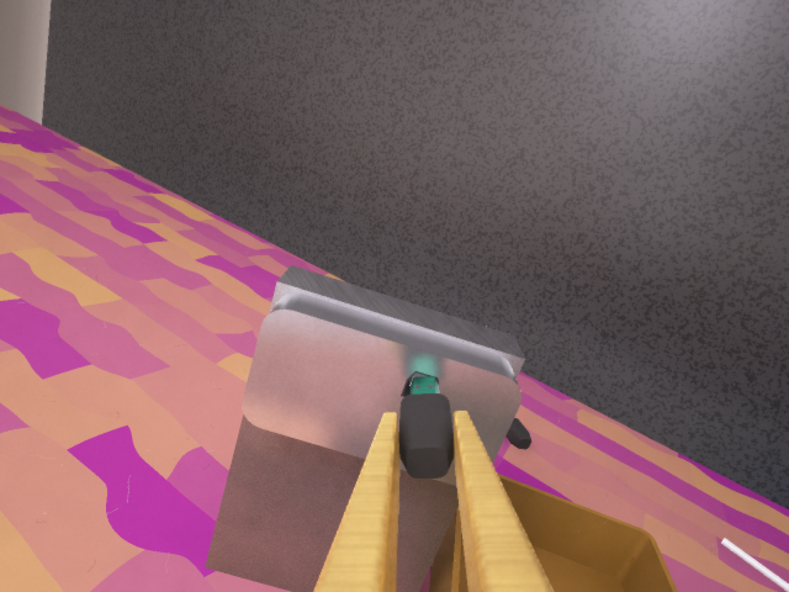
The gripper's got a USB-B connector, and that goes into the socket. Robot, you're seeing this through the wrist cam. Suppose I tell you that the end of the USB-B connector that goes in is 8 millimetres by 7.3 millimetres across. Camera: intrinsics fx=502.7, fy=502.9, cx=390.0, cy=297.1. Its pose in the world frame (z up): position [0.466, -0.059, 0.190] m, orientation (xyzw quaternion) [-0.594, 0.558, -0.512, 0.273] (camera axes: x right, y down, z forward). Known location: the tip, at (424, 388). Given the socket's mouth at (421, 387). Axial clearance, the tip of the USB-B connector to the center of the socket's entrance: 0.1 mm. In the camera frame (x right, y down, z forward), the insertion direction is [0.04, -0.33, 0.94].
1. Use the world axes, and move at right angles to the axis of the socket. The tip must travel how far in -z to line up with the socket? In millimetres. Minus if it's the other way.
0
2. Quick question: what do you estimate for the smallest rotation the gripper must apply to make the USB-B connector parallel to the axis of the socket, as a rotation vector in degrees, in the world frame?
[0, 0, 0]
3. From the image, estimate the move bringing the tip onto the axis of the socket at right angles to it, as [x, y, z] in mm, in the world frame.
[0.1, 0.7, -0.2]
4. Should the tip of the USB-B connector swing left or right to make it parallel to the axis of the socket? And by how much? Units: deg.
0 degrees
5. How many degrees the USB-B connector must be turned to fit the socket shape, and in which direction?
21° clockwise
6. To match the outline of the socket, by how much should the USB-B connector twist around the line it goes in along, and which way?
Clockwise, 21°.
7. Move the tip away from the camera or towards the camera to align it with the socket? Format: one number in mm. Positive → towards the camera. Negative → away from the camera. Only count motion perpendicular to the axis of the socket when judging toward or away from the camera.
0
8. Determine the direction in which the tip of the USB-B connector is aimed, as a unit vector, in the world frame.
[0.98, -0.20, 0.00]
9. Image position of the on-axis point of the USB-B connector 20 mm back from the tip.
(425, 429)
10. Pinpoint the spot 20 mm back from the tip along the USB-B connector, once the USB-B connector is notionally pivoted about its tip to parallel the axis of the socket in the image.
(425, 429)
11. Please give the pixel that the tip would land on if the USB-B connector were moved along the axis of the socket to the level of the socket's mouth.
(424, 387)
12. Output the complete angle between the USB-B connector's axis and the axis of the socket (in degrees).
0
